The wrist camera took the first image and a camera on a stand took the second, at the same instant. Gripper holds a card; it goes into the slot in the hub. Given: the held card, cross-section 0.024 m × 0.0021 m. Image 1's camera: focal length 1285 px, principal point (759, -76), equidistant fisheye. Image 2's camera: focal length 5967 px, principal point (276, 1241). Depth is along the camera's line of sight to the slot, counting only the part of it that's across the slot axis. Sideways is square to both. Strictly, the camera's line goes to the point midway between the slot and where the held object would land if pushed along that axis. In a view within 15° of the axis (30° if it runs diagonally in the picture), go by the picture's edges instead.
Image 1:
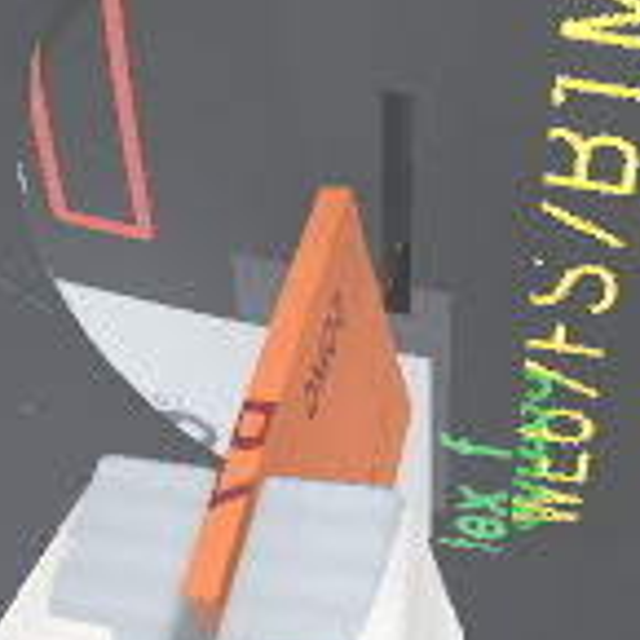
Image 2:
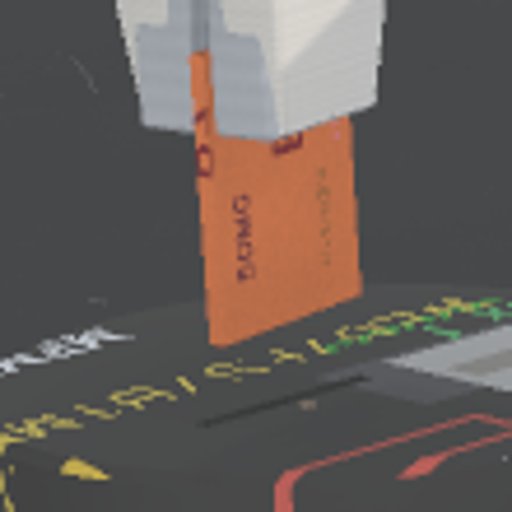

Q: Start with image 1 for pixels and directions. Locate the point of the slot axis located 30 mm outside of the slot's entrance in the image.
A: (302, 537)

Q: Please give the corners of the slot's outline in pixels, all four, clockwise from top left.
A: (381, 90), (414, 96), (410, 316), (382, 310)

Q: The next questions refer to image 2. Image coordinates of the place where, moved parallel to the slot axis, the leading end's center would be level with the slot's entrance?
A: (291, 398)

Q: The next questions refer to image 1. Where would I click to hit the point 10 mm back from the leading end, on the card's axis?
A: (339, 411)

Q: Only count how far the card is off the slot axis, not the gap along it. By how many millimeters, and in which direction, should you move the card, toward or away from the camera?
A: 1.1 mm toward the camera

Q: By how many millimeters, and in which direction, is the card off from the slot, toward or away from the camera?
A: 1.1 mm away from the camera

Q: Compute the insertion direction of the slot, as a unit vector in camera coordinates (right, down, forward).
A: [0.00, -0.51, 0.86]

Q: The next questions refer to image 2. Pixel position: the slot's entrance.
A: (283, 400)

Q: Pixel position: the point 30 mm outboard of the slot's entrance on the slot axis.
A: (265, 133)

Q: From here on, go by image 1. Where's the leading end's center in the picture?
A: (370, 305)

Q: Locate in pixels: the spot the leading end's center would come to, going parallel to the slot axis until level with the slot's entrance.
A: (395, 222)

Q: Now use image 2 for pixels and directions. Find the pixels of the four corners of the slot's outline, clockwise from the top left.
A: (192, 423), (359, 375), (373, 378), (206, 427)

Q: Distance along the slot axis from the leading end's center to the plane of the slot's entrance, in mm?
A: 8.9 mm

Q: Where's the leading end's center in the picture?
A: (286, 320)

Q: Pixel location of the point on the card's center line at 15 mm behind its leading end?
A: (277, 186)

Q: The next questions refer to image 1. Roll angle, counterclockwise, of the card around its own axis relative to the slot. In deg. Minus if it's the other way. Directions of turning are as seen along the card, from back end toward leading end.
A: 11

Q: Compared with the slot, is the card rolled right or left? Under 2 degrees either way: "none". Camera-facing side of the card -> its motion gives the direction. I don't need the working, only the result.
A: Left

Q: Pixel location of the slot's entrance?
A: (396, 212)

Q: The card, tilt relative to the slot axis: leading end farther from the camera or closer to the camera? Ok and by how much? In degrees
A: 0 degrees
